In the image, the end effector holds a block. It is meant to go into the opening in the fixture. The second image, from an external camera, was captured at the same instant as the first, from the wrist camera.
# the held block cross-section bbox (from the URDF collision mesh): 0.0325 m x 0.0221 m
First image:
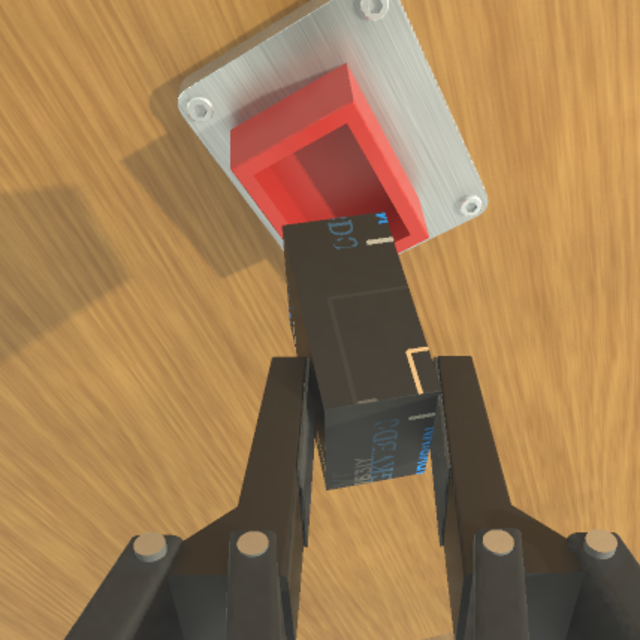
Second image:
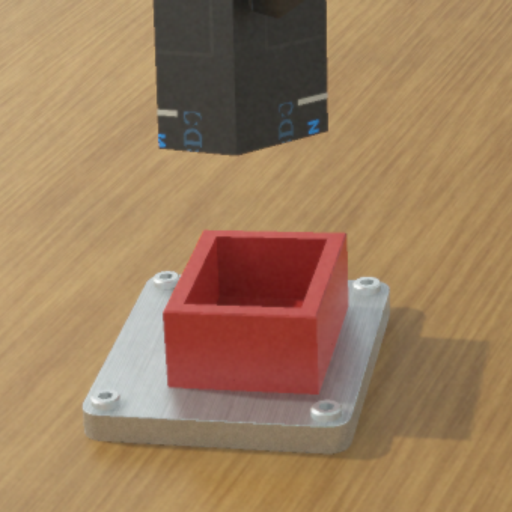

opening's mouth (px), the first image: [335, 206]
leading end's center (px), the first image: [333, 271]
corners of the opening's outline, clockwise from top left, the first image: [253, 175], [346, 123], [410, 234], [325, 276]
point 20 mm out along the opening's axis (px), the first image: [342, 252]
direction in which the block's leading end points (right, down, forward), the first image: [-0.22, -0.85, 0.48]
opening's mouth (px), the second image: [257, 270]
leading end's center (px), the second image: [243, 140]
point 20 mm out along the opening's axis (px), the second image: [253, 192]
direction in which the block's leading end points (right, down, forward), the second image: [0.07, 0.95, 0.31]
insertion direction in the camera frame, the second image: [0.12, 0.86, 0.49]
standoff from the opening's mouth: 35.8 mm
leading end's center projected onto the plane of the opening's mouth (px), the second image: [250, 284]
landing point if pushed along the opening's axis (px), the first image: [322, 185]
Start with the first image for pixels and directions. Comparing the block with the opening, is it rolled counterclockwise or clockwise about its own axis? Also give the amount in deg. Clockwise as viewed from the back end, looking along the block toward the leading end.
28° clockwise
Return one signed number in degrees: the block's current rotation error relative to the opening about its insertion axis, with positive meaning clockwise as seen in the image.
28
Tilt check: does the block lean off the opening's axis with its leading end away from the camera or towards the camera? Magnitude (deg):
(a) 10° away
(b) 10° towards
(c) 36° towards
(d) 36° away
b
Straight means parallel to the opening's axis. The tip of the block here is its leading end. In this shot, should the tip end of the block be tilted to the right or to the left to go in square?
It should be tilted to the right.
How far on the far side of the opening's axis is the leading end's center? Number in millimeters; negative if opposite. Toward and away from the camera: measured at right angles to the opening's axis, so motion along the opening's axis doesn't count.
-6.7
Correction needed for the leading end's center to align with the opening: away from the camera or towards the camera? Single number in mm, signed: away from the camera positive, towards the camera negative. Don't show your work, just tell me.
6.7
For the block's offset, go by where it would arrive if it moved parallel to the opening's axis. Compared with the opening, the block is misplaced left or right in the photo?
Left
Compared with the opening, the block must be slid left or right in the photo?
Right
